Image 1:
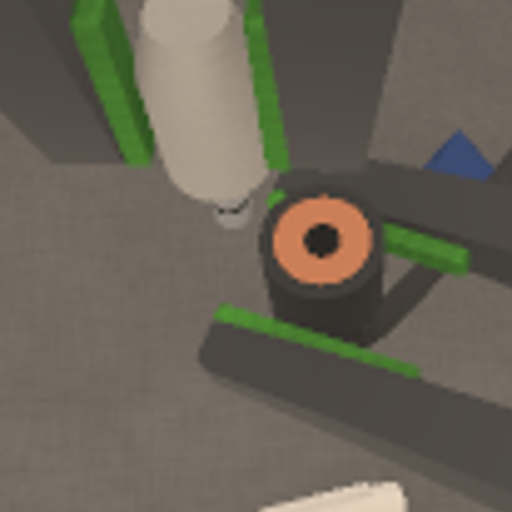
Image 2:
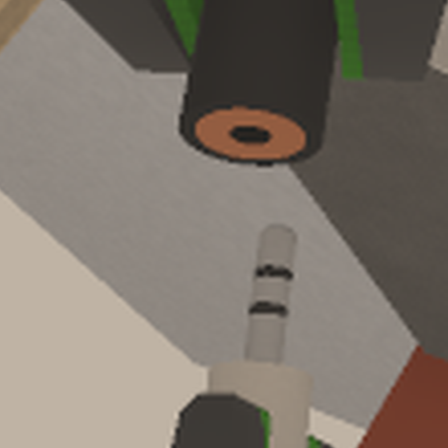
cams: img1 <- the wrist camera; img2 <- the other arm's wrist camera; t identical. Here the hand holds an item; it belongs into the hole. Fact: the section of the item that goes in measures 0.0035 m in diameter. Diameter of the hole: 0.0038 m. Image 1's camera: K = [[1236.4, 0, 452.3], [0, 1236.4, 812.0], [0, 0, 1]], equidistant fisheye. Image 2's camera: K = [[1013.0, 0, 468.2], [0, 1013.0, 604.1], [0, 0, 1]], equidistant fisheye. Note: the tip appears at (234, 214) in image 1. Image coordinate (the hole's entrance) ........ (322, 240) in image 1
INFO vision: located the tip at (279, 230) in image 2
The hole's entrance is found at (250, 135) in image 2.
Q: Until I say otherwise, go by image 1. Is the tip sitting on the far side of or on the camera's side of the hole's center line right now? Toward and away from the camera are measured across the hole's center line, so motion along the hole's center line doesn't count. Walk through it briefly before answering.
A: Image 1: tip at (234, 214), hole at (322, 240)
Image 2: tip at (279, 230), hole at (250, 135)
Let g be the gap along the axis, d the offset away from image 1's camera, and s the offset to the right in image 1
s ≈ -8.1 mm
In image 1 it looks 3.3 mm out along the axis: 0.38 g + 0.92 d + 0.08 s = 3.3
In image 2 it looks 8.5 mm out along the axis: 0.89 g + 0.3 d - 0.33 s = 8.5
Solving: g = 5.9 mm, d = 1.8 mm
Answer: Far side
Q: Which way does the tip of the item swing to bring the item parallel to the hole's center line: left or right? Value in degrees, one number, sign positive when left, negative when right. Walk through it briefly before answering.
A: Tip at (234, 214)
30 mm back along its center line: (198, 63)
If it were straight, that would be at (198, 63)
The difference has a component of 0.0 px left
At about 13.6 px/mm, that's 0.0 / 13.6 = 0.0 mm
Its back end leans asin(0.0 / 30) = 0° that way
Answer: 0
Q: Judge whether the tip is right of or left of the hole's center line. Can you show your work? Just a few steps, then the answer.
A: Tip at (234, 214), hole at (322, 240)
Gap along the axis ≈ 5.8 mm
Pushed straight in, it lands at (239, 236)
Its miss has a component of 80.8 px left
Scale that way ≈ 9.98 px/mm
Offset = 80.8 / 9.98 = 8.1 mm
Answer: Left
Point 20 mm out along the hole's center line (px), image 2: (219, 351)
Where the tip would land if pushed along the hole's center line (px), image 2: (286, 174)
